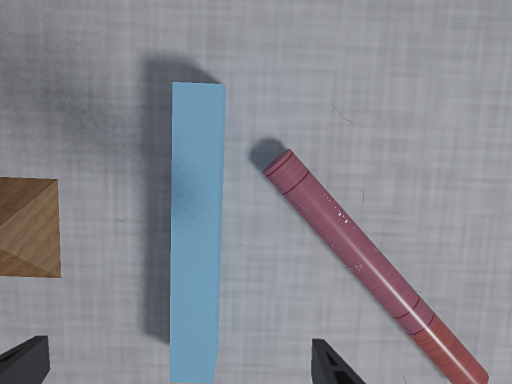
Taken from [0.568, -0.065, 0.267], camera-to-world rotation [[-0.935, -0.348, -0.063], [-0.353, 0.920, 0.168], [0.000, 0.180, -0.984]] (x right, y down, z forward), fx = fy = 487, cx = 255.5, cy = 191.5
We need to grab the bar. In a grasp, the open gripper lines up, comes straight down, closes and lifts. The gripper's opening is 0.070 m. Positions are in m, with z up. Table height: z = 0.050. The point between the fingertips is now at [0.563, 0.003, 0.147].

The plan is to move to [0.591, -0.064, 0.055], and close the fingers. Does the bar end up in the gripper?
Yes.

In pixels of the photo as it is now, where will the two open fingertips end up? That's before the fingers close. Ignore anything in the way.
[120, 85] and [284, 88]

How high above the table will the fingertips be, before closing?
0.005 m
